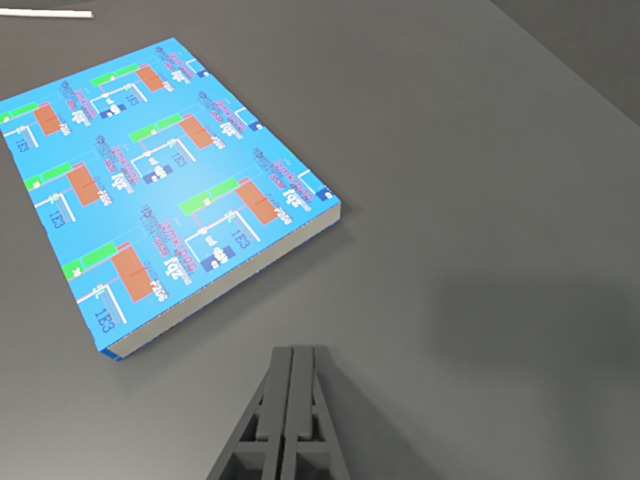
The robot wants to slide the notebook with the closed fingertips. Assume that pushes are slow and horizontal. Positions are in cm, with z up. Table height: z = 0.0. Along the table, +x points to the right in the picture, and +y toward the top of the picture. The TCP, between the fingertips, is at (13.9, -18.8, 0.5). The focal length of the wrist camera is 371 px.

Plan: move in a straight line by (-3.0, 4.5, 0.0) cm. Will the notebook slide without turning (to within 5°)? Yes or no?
Yes
